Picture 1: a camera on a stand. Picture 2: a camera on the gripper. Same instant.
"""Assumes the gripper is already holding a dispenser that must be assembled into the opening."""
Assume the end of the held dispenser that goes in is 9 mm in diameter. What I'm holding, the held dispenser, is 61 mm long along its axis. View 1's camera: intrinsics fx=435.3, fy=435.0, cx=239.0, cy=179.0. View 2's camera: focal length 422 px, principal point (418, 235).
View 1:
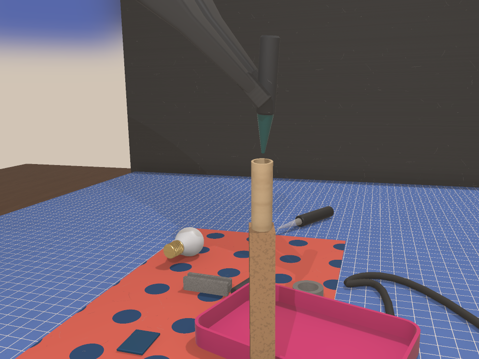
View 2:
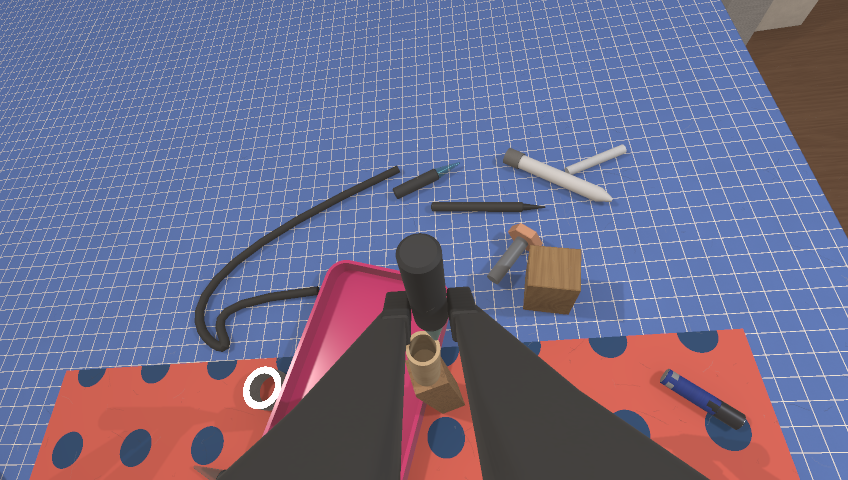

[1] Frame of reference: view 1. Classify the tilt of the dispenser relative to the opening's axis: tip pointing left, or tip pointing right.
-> Left
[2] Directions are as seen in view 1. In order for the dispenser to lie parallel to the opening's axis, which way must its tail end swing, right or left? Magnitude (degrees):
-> Left, 3°
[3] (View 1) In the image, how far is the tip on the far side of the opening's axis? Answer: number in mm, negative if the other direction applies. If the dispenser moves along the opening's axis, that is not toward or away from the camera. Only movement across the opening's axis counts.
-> -5.0
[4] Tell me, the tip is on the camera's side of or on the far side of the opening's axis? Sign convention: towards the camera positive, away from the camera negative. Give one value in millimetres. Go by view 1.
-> 5.0
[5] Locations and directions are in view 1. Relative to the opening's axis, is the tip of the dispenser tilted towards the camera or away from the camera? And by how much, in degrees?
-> Towards, 2°
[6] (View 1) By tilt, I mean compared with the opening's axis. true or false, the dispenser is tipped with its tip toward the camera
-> true
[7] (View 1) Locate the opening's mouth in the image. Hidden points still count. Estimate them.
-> (262, 161)
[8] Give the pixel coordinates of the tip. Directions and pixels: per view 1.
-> (263, 152)
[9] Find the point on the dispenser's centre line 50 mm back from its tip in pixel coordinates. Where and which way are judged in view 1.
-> (268, 58)
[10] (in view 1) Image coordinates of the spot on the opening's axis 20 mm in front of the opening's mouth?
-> (262, 126)
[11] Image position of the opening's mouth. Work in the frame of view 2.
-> (422, 348)
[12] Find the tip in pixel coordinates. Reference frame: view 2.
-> (435, 338)
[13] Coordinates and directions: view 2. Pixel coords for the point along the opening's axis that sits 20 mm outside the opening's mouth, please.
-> (420, 331)
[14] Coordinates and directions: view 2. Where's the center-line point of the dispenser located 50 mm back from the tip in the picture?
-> (422, 273)
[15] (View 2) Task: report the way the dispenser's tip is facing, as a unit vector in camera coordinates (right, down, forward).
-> [0.10, 0.52, 0.85]
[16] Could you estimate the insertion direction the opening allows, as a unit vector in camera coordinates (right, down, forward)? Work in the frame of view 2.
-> [0.04, 0.49, 0.87]
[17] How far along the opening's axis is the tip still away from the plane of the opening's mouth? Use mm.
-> 6.2 mm
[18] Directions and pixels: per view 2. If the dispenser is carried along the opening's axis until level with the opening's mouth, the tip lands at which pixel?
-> (435, 342)
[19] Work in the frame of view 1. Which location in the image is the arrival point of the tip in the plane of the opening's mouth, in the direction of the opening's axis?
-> (262, 163)
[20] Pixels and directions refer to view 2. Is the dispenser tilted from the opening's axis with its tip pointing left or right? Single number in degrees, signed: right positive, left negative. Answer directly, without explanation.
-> 3
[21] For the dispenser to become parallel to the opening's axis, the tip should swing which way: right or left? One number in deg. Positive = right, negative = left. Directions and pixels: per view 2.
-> -3
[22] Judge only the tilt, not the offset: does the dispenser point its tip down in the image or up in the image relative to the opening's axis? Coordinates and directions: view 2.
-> Down
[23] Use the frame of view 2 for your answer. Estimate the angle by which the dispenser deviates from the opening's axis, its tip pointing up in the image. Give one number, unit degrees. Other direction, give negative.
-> -2
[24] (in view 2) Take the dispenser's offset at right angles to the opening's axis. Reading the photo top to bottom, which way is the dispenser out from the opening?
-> Toward the top
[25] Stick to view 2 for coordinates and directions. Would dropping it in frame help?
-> Yes
